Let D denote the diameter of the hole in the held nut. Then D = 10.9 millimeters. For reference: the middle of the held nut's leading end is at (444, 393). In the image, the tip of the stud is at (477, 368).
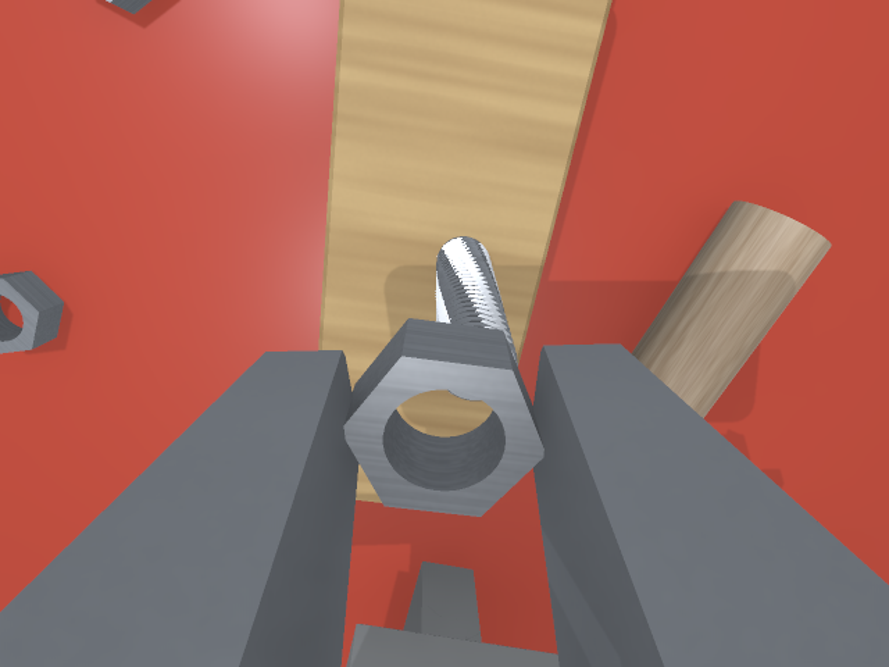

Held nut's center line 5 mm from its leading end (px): (444, 420)
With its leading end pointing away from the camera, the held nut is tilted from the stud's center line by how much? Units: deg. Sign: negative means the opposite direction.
+2
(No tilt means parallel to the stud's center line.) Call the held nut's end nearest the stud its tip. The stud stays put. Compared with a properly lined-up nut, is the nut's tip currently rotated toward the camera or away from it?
The tip is rotated 2° away from the camera.
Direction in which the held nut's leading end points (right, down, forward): [0.01, -0.41, 0.91]
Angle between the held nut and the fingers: 16°
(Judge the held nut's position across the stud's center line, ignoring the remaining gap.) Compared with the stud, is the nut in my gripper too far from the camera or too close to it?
It's too close to the camera.
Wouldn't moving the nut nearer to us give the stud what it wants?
No
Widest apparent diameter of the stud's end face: 81 px
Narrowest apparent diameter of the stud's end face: 70 px
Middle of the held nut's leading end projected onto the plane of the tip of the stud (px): (444, 358)
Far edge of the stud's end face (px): (479, 401)
